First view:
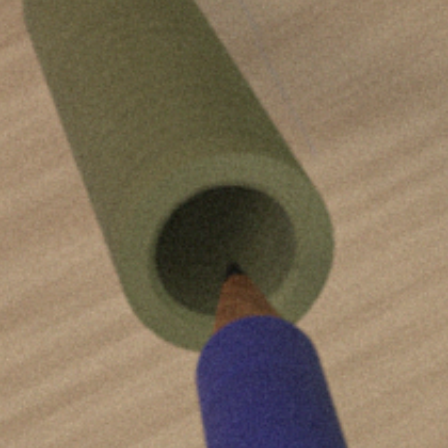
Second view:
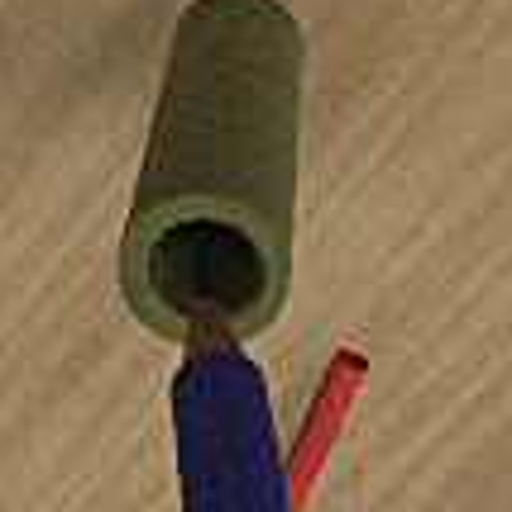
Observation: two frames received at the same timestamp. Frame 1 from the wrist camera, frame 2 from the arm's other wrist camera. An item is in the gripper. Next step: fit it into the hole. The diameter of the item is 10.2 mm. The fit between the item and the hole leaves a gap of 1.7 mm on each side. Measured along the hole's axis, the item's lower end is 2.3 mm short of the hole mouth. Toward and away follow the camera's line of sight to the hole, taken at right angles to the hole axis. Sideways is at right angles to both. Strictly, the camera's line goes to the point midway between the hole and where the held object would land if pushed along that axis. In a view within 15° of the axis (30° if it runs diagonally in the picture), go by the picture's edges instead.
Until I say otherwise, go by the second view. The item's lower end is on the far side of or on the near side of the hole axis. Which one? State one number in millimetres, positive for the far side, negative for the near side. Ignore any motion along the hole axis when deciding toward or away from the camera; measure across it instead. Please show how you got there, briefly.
The second view: leading end at [201, 281], hole at [203, 273]
The first view: leading end at [233, 266], hole at [228, 255]
Let g be the gap along the axis, d the offset away from the second view's camera, and s the offset to the right in the second view
s ≈ 0.0 mm
In the second view it looks 1.0 mm out along the axis: 0.47 g + 0.88 d = 1.0
In the first view it looks 1.1 mm out along the axis: 0.47 g - 0.45 d - 0.76 s = 1.1
Solving: g = 2.3 mm, d = -0.1 mm
Answer: -0.1
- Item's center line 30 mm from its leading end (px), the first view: [265, 404]
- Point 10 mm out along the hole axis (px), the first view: [251, 302]
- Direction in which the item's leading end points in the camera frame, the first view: [-0.11, -0.30, 0.95]
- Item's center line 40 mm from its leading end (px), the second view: [231, 477]
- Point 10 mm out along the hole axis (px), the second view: [196, 313]
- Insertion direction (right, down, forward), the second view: [0.18, -0.56, 0.81]
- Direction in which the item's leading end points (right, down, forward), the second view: [0.03, -0.57, 0.82]
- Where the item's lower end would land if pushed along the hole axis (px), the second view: [203, 272]
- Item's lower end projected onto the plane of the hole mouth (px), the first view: [227, 256]
